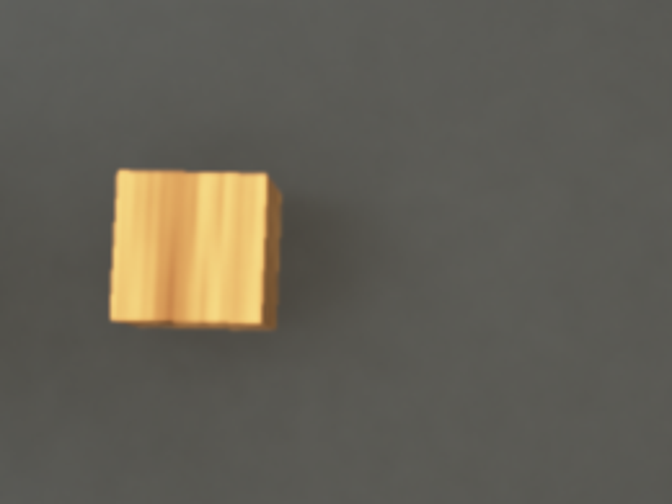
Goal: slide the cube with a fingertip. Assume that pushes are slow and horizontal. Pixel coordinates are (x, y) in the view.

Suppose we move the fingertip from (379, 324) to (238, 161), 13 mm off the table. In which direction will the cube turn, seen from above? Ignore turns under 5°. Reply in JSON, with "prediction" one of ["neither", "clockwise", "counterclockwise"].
{"prediction": "counterclockwise"}
